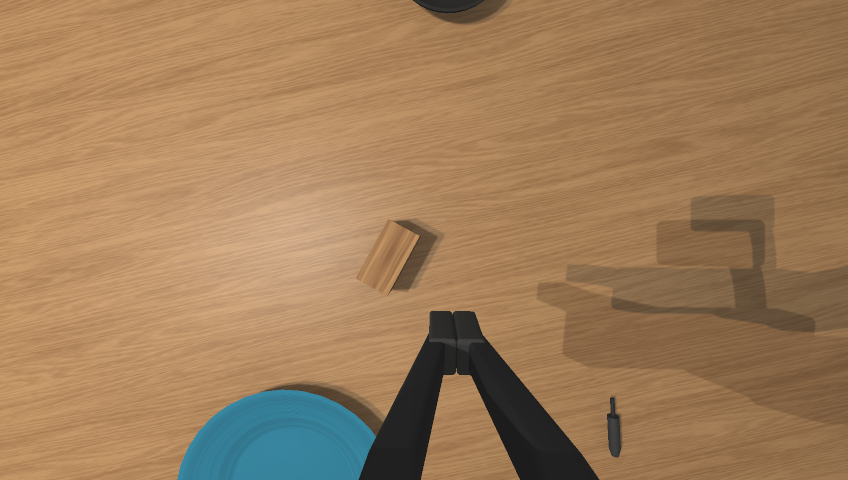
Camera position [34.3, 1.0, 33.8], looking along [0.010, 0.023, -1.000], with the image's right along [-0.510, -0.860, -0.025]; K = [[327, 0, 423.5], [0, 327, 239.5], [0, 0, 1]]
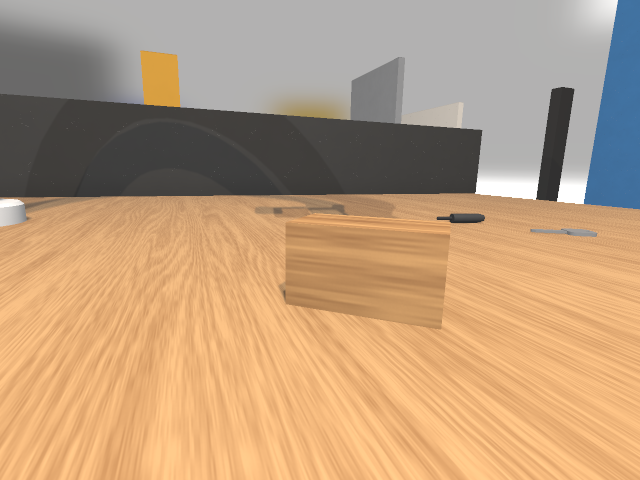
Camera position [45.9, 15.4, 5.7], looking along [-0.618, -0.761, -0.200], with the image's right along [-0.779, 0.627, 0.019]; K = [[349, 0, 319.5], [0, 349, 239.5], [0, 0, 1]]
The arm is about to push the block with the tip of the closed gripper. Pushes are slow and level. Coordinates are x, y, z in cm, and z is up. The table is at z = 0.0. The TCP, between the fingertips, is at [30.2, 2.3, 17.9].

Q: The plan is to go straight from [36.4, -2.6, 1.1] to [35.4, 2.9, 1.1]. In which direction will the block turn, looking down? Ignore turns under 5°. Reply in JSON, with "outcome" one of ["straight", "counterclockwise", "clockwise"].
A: {"outcome": "straight"}
